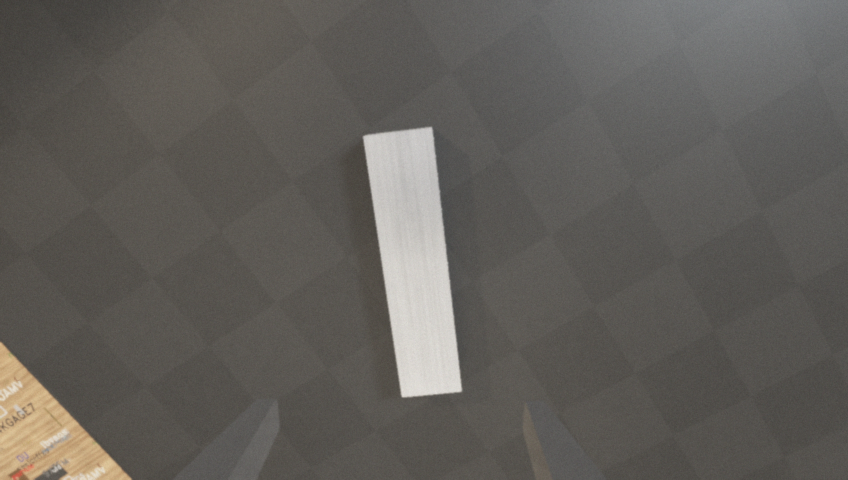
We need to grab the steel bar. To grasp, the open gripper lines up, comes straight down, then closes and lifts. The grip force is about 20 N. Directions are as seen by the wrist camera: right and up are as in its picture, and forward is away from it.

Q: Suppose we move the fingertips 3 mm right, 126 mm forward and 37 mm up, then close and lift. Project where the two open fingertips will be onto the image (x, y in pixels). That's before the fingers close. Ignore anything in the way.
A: [350, 269] and [482, 269]

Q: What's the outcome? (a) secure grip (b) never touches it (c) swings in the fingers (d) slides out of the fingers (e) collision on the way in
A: a

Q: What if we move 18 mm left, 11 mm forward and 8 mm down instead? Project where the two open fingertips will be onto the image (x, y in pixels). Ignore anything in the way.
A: [236, 423] and [463, 425]

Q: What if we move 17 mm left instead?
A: [225, 412] and [469, 414]

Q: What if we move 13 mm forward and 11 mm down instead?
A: [290, 432] and [515, 434]

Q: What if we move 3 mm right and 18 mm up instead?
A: [289, 356] and [534, 358]

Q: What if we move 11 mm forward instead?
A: [288, 399] and [516, 401]

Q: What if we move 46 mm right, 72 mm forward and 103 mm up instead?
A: [424, 136] and [589, 136]
